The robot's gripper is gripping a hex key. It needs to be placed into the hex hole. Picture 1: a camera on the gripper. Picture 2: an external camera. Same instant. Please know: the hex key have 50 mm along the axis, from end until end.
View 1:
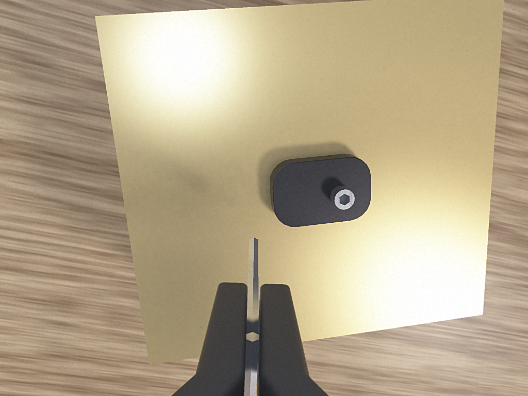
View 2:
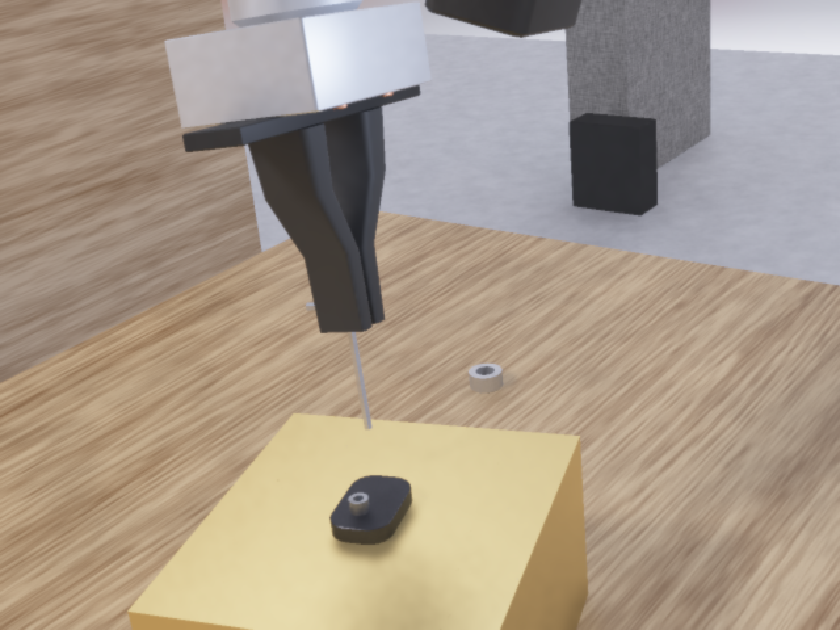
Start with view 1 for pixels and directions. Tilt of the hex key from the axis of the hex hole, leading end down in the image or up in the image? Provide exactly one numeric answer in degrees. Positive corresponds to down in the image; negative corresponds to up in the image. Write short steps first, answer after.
Leading end at [253, 241]
50 mm back along its center line: [252, 347]
If it were straight, that would be at [284, 322]
The difference has a component of 24.6 px down in the image
At about 3.95 px/mm, that's 24.6 / 3.95 = 6.2 mm
Its tail end leans asin(6.2 / 50) = 7° that way, so its leading end points up in the image
=> -7
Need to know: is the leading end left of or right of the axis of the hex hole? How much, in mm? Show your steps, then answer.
Leading end at [253, 241], hex hole at [344, 199]
Gap along the axis ≈ 8.9 mm
Pushed straight in, it lands at [250, 232]
Its miss has a component of 94.1 px left
Scale that way ≈ 2.9 px/mm
Offset = 94.1 / 2.9 = 32.4 mm
=> left, 32.4 mm
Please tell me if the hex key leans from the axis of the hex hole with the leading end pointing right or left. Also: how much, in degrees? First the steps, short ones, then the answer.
Leading end at [253, 241]
50 mm back along its center line: [252, 347]
If it were straight, that would be at [284, 322]
The difference has a component of 32.1 px left
At about 4.43 px/mm, that's 32.1 / 4.43 = 7.2 mm
Its tail end leans asin(7.2 / 50) = 8° that way, so its leading end points right
=> right, 8 degrees
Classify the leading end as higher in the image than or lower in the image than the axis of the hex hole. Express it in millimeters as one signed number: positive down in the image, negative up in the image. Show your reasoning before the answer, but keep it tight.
Leading end at [253, 241], hex hole at [344, 199]
Gap along the axis ≈ 8.9 mm
Pushed straight in, it lands at [250, 232]
Its miss has a component of 27.8 px down in the image
Scale that way ≈ 2.81 px/mm
Offset = 27.8 / 2.81 = 9.9 mm
=> 9.9
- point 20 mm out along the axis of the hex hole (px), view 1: [365, 218]
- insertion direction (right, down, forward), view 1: [-0.16, -0.27, 0.95]
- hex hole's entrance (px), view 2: [358, 498]
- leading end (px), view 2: [368, 428]
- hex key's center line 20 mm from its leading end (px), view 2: [359, 378]
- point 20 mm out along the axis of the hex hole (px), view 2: [351, 449]
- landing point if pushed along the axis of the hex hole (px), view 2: [371, 449]
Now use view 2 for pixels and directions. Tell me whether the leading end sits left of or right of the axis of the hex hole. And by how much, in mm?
right, 7.1 mm
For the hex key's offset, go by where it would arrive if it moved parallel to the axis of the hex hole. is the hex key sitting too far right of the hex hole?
yes
